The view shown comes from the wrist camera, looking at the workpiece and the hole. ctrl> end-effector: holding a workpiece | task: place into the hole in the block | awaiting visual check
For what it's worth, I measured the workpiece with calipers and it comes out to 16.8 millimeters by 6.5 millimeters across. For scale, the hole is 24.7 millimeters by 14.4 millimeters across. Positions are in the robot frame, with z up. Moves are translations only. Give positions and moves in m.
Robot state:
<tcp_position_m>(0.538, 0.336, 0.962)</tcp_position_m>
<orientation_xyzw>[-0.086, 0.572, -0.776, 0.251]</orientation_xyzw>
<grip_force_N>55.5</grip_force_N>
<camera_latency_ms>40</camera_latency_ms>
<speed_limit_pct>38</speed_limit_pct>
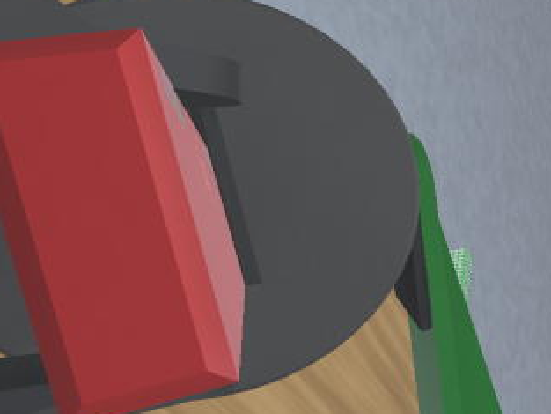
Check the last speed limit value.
38%
